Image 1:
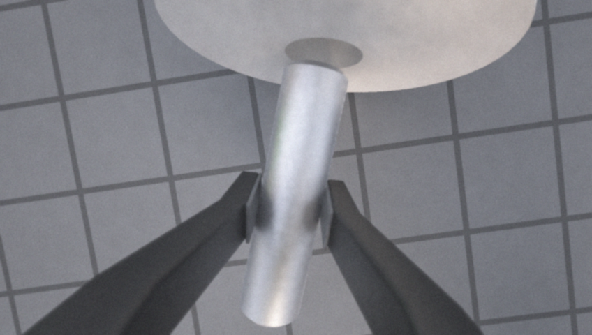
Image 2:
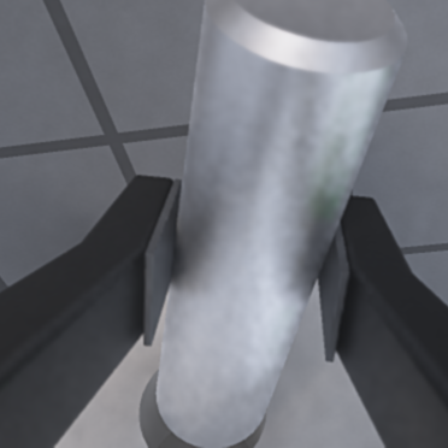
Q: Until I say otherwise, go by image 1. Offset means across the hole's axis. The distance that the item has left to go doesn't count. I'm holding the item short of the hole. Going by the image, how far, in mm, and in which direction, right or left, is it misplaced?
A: 1.5 mm, left

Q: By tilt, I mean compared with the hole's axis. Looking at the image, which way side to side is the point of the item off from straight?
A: Right

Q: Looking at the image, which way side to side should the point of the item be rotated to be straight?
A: Left
